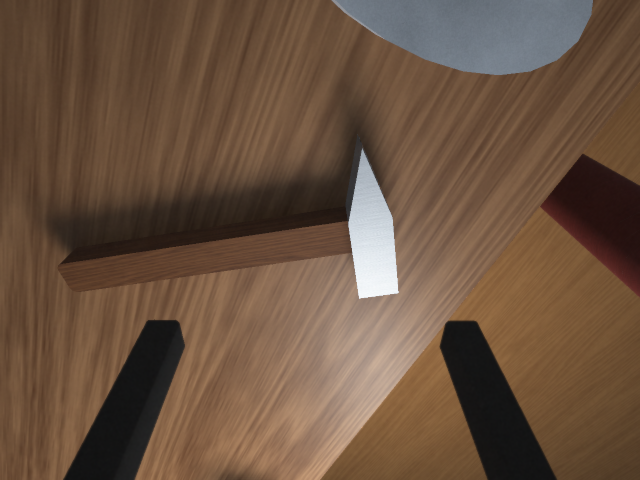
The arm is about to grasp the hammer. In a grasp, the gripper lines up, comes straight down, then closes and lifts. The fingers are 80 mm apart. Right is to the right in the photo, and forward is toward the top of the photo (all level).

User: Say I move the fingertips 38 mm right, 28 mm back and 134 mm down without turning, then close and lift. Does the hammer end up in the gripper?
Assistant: No.

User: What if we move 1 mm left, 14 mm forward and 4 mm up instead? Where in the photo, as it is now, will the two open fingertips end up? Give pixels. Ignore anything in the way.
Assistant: (167, 304) and (450, 305)

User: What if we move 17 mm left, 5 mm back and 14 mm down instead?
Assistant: (149, 312) and (378, 313)
